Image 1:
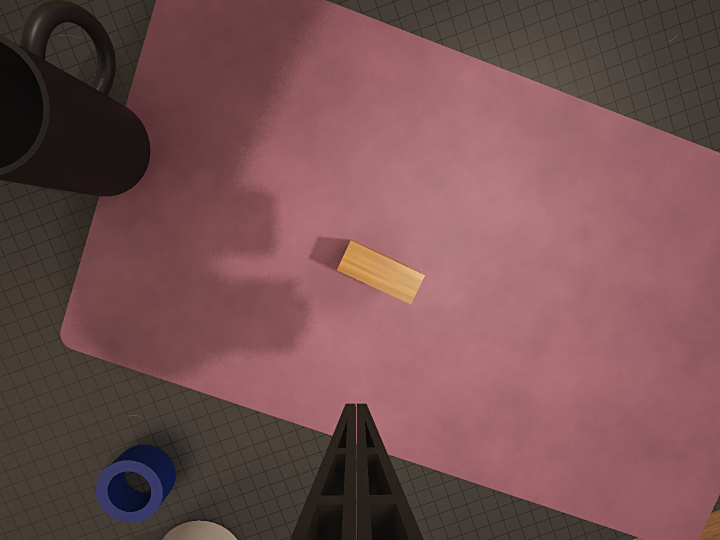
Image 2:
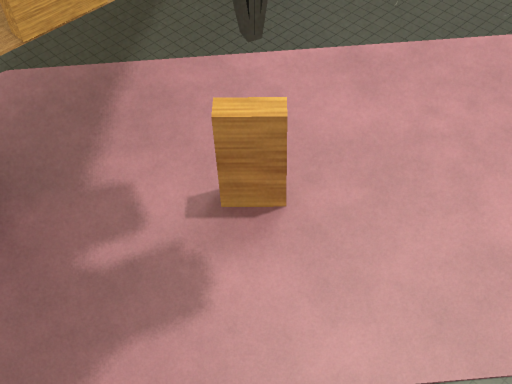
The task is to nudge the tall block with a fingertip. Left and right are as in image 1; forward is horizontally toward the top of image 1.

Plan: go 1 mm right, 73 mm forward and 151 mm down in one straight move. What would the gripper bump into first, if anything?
The tall block
